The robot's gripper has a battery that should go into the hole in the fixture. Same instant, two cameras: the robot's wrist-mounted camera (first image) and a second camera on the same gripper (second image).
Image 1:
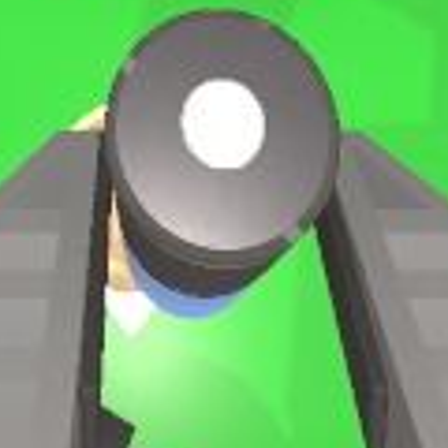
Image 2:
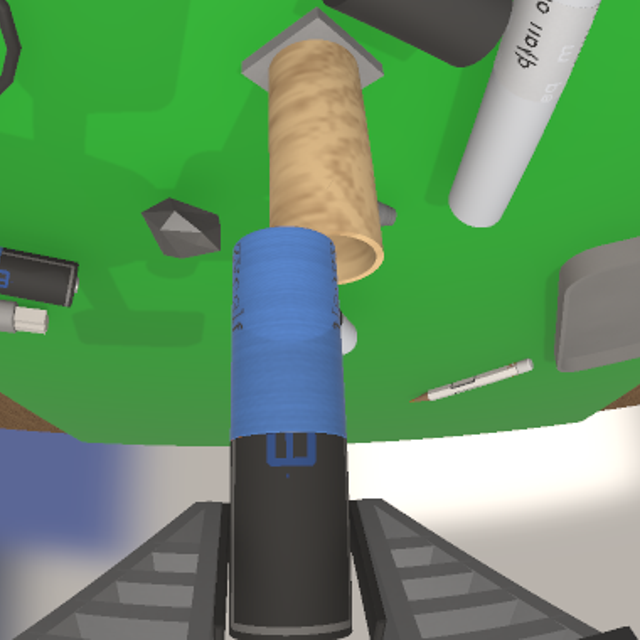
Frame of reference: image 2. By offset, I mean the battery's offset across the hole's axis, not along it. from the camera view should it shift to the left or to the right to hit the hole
to the right
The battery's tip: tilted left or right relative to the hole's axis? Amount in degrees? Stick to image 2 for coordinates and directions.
0 degrees
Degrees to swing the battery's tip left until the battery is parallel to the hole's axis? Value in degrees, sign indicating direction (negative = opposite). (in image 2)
0
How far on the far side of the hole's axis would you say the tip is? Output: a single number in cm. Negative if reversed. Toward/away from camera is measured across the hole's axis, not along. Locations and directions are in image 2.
-0.74
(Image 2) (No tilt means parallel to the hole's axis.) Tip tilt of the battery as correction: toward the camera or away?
As correction, the tip should be tilted 2° away from the camera.
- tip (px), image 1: (191, 236)
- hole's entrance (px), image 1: (128, 183)
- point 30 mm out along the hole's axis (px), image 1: (126, 144)
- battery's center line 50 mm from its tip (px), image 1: (211, 163)
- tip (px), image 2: (284, 250)
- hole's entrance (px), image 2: (326, 260)
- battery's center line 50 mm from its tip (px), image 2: (289, 541)
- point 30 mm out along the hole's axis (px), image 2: (334, 415)
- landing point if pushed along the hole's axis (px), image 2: (283, 242)
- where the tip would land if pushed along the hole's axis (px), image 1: (190, 237)
